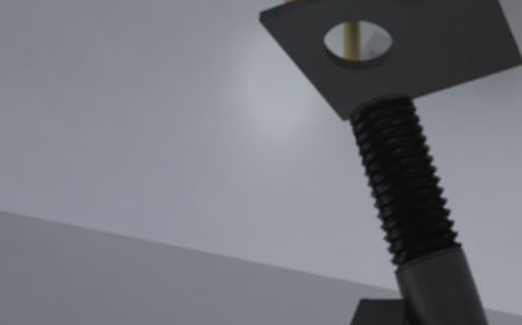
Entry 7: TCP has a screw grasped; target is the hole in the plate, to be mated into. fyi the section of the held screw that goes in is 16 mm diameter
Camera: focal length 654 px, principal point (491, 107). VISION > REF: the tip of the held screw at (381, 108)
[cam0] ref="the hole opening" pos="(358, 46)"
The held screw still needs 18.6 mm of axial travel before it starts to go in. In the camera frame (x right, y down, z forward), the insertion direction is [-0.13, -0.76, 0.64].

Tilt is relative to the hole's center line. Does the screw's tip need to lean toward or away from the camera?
It needs to lean away from the camera.
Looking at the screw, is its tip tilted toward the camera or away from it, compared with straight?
toward
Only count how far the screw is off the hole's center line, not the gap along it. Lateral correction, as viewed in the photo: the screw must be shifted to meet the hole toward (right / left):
Left
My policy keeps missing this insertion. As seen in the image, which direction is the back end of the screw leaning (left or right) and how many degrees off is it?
Right, 14 degrees
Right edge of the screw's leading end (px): (411, 101)
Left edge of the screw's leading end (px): (350, 116)
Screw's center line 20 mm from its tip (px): (406, 188)
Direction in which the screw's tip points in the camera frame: [-0.33, -0.88, 0.33]
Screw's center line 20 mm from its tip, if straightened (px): (383, 180)
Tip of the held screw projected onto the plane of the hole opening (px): (379, 51)
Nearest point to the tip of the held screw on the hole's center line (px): (358, 104)
